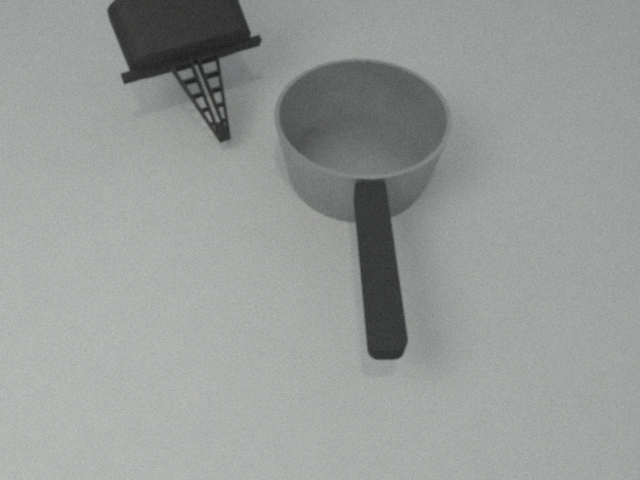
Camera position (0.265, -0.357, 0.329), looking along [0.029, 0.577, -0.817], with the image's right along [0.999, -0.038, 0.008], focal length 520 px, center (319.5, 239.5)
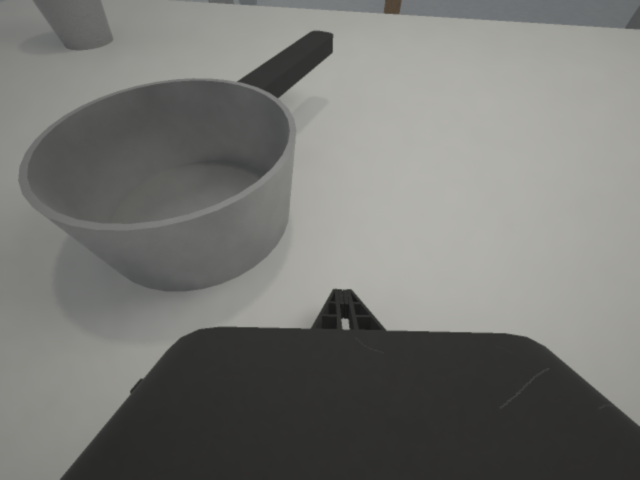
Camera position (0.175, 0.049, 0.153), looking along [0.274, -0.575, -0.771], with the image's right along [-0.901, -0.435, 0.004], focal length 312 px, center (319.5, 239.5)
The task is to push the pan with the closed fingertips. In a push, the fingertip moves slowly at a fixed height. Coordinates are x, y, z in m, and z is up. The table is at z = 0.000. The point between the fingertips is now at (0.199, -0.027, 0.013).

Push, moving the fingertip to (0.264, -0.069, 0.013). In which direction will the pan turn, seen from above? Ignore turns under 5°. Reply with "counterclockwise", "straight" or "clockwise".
counterclockwise

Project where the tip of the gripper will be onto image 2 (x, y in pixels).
(273, 204)
